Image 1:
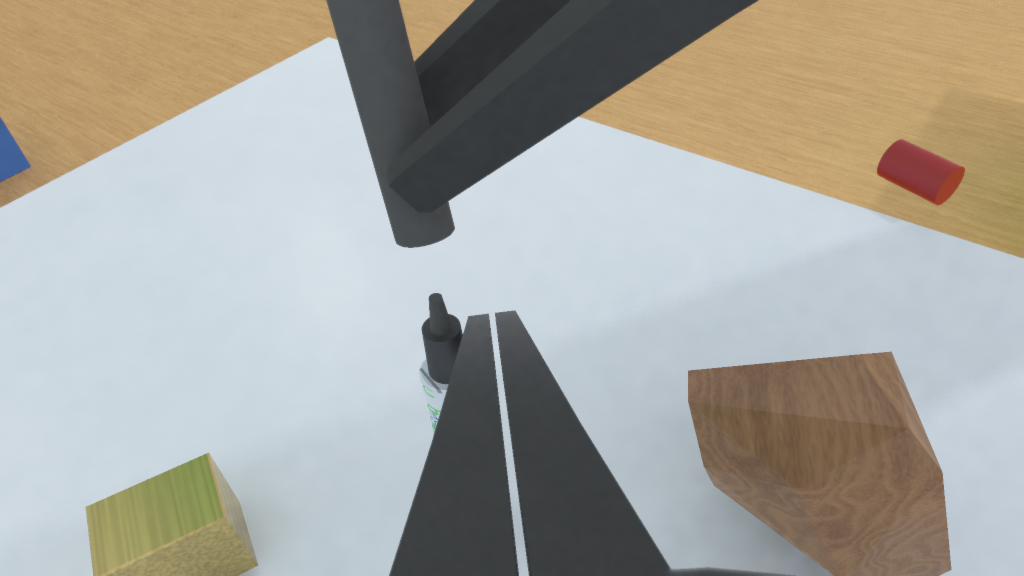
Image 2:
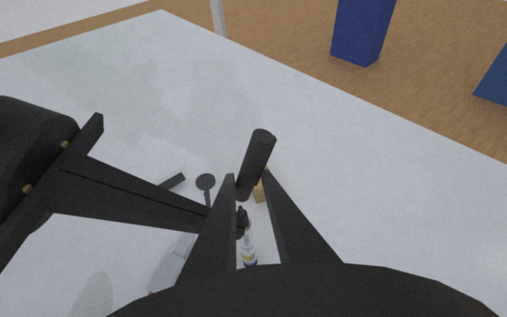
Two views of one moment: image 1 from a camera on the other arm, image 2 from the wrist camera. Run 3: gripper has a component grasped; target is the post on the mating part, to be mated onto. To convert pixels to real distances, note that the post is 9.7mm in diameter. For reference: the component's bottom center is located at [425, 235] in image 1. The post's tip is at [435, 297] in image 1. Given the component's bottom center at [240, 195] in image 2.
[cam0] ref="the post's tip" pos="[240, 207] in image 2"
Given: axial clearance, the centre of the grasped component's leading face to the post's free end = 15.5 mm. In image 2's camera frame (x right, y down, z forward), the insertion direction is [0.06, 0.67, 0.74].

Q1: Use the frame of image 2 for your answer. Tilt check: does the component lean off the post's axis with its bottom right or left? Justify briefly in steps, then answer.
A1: Bottom at [240, 195]
50 mm back along its center line: [262, 139]
If it were straight, that would be at [231, 141]
The difference has a component of 30.8 px right
At about 1.85 px/mm, that's 30.8 / 1.85 = 16.6 mm
Its rear end leans asin(16.6 / 50) = 19° that way, so its bottom points left
Final answer: left
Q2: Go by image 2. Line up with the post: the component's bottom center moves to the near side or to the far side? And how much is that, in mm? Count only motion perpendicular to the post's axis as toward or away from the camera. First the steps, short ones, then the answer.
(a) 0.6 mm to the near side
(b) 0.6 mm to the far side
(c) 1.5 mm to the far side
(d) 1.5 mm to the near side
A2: Image 2: bottom at [240, 195], post at [240, 207]
Image 1: bottom at [425, 235], post at [435, 297]
Let g be the gap along the axis, d the offset away from image 2's camera, and s the offset to the right in image 2
s ≈ 1.7 mm
In image 2 it looks 7.7 mm out along the axis: 0.54 g + 0.84 d - 0.01 s = 7.7
In image 1 it looks 12.4 mm out along the axis: 0.73 g - 0.12 d + 0.68 s = 12.4
Solving: g = 15.3 mm, d = -0.6 mm
Final answer: b
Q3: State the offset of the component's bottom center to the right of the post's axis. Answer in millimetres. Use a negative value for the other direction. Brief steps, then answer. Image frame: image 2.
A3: Bottom at [240, 195], post at [240, 207]
Gap along the axis ≈ 15.5 mm
Pushed straight on, it lands at [242, 207]
Its miss has a component of 2.3 px right
Scale that way ≈ 1.39 px/mm
Offset = 2.3 / 1.39 = 1.7 mm
Final answer: 1.7
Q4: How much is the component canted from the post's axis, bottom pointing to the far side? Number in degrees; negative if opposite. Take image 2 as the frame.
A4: -1
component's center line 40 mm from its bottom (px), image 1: [370, 26]
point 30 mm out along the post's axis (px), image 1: [413, 180]
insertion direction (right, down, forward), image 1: [0.07, 0.73, 0.68]
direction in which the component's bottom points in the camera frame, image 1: [0.20, 0.89, 0.42]
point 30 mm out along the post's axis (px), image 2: [235, 181]
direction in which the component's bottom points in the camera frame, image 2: [-0.26, 0.70, 0.66]
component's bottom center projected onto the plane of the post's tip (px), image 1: [436, 291]
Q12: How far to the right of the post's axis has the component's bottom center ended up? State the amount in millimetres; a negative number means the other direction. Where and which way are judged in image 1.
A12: 0.4
